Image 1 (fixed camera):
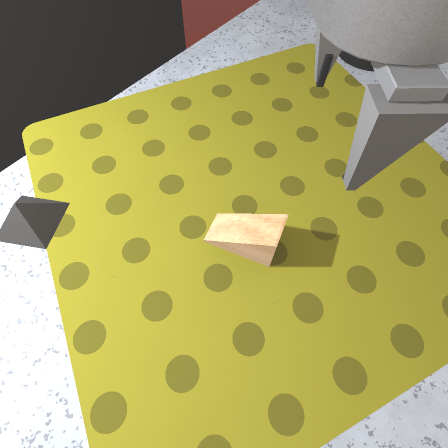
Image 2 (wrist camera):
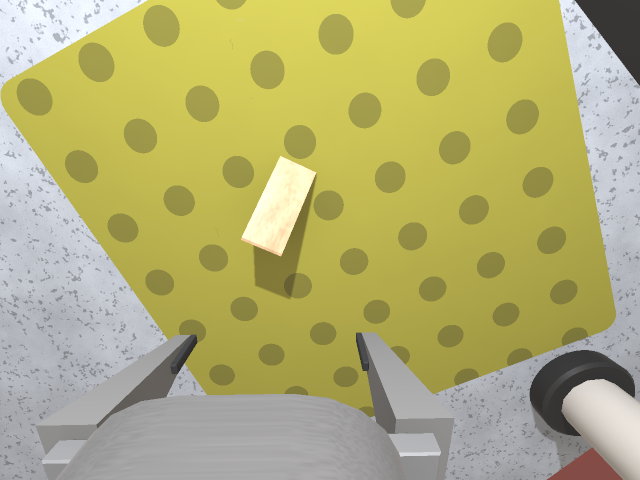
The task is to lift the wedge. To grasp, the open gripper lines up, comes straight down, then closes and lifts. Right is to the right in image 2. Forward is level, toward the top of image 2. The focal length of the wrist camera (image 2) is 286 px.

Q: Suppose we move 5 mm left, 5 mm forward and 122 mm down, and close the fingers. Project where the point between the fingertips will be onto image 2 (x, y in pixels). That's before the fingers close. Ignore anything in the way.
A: (288, 246)

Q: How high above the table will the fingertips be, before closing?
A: 3 mm

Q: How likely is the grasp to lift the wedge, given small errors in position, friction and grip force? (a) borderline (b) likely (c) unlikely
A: c
